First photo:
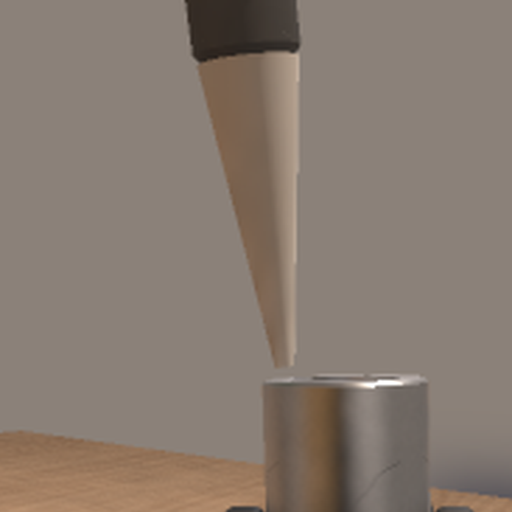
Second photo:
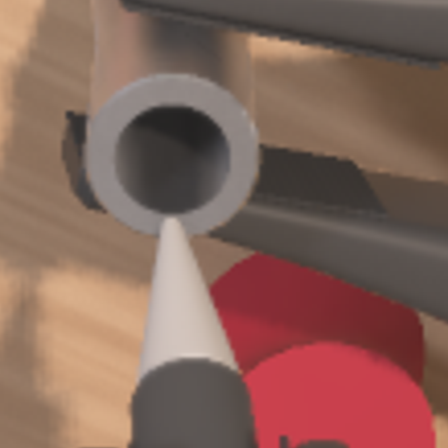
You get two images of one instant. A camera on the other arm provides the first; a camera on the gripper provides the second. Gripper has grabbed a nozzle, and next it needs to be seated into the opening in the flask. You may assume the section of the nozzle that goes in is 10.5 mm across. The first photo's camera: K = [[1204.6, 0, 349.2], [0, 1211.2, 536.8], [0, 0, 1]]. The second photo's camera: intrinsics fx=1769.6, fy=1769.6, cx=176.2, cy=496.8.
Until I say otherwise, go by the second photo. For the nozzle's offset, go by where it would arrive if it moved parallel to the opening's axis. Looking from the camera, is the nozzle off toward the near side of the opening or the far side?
Far side

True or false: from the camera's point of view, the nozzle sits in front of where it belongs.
False

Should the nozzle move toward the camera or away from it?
toward

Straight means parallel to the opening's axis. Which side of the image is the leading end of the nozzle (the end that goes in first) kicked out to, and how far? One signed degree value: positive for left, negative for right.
3°

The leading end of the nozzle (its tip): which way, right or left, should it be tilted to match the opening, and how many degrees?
Right, 3°

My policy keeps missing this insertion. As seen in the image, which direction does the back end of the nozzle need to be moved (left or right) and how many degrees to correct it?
Left, 3 degrees

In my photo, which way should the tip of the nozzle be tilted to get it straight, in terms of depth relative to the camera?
Away from the camera

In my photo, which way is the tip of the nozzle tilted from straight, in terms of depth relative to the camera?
Toward the camera

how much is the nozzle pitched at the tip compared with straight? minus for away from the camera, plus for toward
+6°
